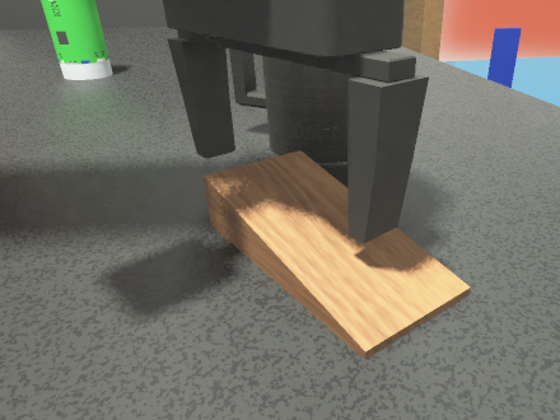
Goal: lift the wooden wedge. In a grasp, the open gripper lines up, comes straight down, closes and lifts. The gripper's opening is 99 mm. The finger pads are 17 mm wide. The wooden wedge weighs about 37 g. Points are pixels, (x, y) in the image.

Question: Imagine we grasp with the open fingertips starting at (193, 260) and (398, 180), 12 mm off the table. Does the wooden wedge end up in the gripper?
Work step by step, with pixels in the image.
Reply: Way in: clear.
The fingers overlap it by 5 mm from their tips.
Width at the pads: 46 mm
Once gripped, the pads press on it head-on.
Weight: about 37 g
Center of mass: (305, 225), 1 mm horizontally from the middle of where it's gripped
The pads can hold that.
Answer: Yes.
